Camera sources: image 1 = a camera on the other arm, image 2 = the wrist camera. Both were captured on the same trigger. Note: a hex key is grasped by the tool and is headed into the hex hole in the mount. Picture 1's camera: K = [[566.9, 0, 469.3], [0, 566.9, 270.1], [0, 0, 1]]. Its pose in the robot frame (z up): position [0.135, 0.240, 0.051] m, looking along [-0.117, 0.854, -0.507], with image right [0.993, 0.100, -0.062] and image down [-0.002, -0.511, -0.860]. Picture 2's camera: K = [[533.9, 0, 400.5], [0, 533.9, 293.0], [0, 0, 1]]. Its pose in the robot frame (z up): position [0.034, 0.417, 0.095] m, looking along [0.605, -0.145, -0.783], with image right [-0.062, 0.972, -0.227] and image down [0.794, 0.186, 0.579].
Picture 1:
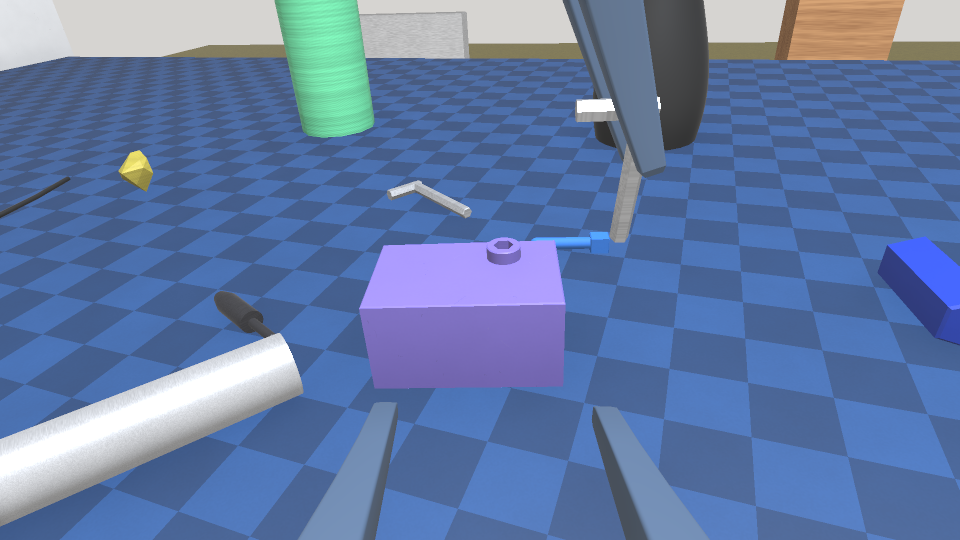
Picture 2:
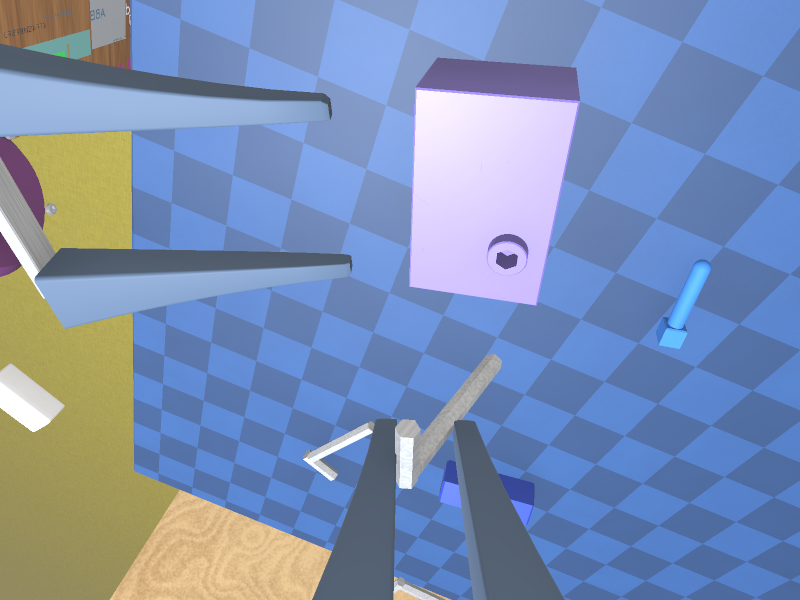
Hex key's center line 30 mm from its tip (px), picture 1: [631, 174]
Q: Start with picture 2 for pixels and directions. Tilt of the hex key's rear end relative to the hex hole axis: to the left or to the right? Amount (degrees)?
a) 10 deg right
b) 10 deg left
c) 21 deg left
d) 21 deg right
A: c
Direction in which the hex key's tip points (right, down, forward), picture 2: [0.57, -0.49, 0.66]
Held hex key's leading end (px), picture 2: [494, 360]
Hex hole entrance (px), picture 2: [506, 259]
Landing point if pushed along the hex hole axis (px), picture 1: [618, 239]
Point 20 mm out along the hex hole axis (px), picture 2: [501, 297]
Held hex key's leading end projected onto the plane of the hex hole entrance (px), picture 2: [494, 358]
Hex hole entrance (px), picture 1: [503, 244]
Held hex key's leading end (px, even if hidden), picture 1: [618, 237]
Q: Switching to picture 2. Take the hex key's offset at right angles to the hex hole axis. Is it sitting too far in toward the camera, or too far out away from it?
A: Too far out away from it
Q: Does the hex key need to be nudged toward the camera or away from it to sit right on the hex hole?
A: Toward it
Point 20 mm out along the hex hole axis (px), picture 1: [501, 193]
